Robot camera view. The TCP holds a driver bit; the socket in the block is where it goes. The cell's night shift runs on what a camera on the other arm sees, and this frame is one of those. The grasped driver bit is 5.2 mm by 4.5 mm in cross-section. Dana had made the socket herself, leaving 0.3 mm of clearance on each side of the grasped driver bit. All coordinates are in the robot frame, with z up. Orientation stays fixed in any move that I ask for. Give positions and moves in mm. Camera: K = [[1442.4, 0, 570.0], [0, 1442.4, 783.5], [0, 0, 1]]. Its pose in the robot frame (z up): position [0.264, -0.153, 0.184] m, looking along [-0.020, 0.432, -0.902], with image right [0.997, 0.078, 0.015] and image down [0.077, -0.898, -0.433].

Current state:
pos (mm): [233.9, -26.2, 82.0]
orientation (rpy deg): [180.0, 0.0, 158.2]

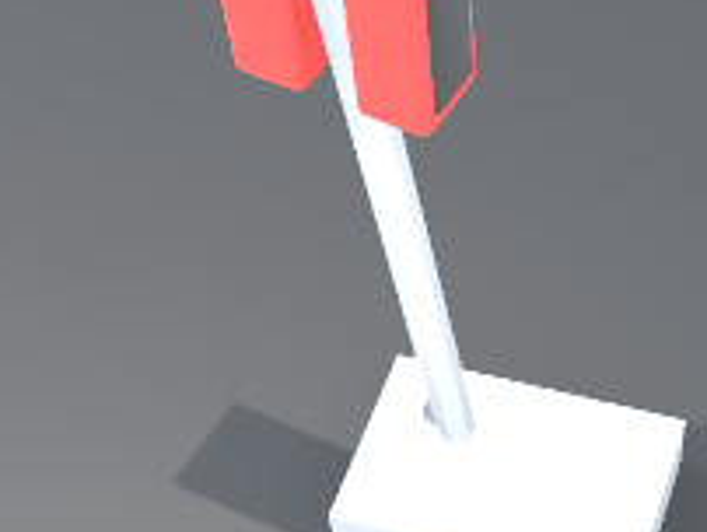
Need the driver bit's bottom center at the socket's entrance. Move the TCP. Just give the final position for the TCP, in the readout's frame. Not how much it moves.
[231.2, -22.6, 81.6]
